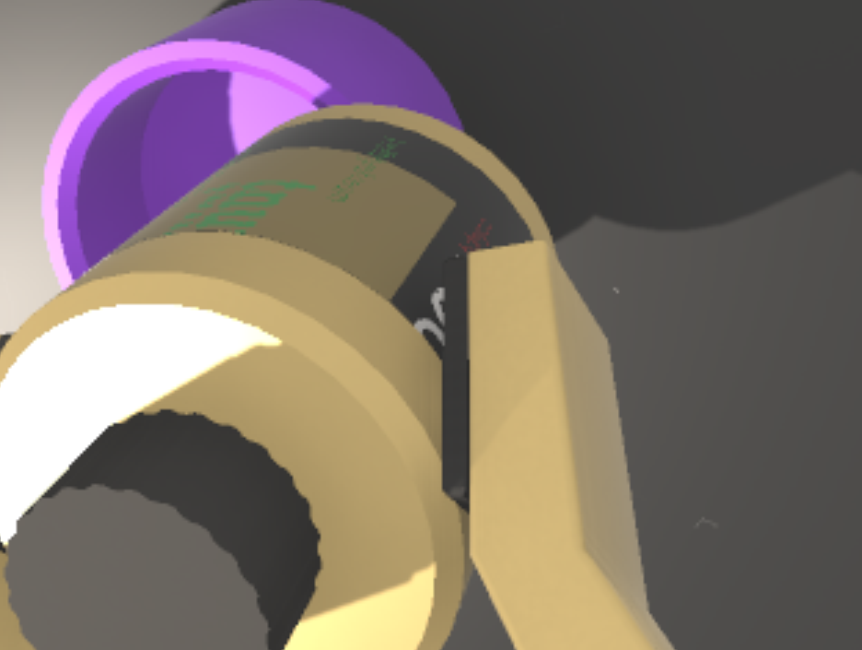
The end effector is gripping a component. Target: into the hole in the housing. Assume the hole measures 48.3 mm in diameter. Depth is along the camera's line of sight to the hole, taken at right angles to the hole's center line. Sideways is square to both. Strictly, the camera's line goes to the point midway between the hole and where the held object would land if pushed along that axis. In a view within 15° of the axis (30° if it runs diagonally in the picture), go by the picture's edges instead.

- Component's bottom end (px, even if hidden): (379, 277)
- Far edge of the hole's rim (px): (134, 348)
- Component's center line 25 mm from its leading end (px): (315, 364)
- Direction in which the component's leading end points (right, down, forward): [0.35, -0.36, 0.87]
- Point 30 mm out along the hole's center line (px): (121, 337)
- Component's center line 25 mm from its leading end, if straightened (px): (315, 364)
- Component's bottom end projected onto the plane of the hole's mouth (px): (387, 265)

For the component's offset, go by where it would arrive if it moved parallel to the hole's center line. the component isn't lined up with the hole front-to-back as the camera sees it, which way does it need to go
back, away from the camera

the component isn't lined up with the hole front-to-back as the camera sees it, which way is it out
forward, toward the camera

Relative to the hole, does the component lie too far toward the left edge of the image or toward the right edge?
It lies too far toward the right edge.

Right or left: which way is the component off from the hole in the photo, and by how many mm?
Right, 18.5 mm

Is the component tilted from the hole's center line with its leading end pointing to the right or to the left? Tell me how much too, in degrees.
0 deg
